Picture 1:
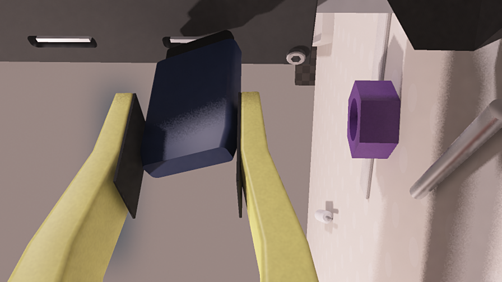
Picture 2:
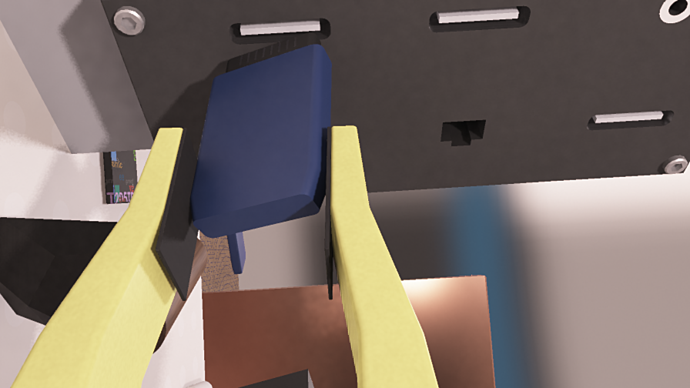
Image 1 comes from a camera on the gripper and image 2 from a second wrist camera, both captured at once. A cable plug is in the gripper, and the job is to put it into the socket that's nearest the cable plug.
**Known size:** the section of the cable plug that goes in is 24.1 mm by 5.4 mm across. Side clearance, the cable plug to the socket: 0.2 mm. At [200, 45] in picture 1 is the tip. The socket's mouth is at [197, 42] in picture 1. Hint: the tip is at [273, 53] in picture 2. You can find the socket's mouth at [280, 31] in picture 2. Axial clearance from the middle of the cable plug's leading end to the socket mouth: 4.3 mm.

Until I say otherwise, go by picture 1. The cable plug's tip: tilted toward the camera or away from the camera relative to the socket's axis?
Away
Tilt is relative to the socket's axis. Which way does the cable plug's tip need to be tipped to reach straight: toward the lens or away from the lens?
Toward the lens, by 6°.
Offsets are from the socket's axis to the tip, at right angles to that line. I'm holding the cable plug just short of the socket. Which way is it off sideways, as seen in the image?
Right.
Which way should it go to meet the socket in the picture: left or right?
Left
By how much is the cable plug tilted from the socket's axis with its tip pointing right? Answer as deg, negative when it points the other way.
-1
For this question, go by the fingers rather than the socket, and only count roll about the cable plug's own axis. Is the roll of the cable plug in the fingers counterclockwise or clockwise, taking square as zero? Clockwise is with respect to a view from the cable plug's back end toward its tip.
Counterclockwise
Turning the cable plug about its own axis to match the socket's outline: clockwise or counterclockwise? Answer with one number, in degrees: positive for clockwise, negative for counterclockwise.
+20
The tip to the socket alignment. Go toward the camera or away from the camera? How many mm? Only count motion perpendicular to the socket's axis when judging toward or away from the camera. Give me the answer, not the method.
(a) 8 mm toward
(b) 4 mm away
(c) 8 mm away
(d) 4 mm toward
b
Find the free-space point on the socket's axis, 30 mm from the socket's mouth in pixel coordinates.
[186, 112]
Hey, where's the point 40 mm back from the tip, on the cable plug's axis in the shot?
[189, 139]
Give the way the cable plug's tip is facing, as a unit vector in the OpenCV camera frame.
[0.00, -0.80, 0.60]
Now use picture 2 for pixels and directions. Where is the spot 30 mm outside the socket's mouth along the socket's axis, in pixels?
[276, 109]
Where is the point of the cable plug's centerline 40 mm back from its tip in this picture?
[259, 183]
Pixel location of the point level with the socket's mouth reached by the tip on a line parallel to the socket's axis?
[274, 43]
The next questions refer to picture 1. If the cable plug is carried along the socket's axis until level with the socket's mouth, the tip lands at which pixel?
[201, 35]
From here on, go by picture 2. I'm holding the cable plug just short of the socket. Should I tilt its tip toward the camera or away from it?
Away from the camera.
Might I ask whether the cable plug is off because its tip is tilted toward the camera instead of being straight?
Yes
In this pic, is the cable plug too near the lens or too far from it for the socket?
Too far
